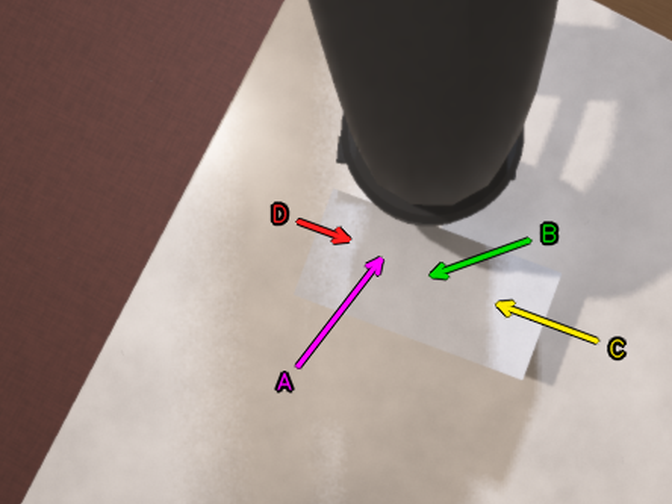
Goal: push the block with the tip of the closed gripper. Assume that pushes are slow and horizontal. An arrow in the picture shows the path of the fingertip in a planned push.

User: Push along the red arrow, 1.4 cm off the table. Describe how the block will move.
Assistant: It slides along with almost no turn.
